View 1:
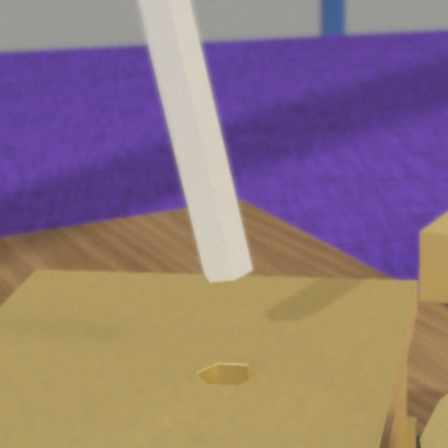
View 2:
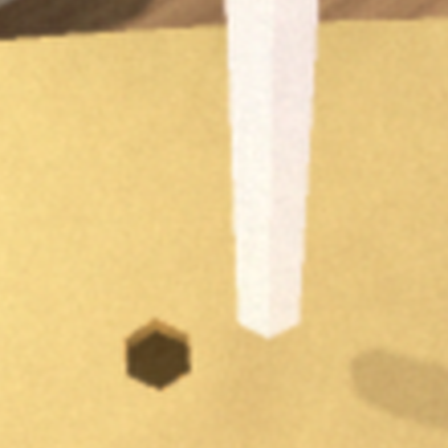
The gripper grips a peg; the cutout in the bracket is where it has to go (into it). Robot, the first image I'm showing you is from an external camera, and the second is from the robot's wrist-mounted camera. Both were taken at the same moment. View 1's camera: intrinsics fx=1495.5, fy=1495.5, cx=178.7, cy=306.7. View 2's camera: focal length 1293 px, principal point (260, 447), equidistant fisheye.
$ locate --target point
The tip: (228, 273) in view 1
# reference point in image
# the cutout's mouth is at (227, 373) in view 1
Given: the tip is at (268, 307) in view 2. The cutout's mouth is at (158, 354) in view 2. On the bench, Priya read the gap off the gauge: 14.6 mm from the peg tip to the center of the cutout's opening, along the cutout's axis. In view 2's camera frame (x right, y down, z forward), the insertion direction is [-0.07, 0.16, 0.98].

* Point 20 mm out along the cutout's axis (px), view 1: (224, 275)
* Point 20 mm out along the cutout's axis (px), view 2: (156, 322)
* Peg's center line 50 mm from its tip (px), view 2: (270, 120)
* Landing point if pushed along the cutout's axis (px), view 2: (262, 332)
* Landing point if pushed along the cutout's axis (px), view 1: (231, 342)
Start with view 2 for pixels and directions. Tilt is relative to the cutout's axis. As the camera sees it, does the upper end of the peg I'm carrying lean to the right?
No
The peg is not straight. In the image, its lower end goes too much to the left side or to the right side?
right
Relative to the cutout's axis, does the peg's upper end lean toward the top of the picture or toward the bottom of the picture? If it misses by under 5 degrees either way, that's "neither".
Up
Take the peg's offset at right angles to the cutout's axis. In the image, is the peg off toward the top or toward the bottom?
Top
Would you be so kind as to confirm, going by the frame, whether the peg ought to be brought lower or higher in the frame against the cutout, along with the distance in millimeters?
Lower, 3.9 mm
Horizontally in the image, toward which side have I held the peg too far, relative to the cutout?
The right.
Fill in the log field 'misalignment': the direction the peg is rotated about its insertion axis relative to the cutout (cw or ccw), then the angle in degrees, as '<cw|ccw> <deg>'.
cw 6.0
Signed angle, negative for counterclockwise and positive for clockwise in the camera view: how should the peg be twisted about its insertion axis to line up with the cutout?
-6.0°
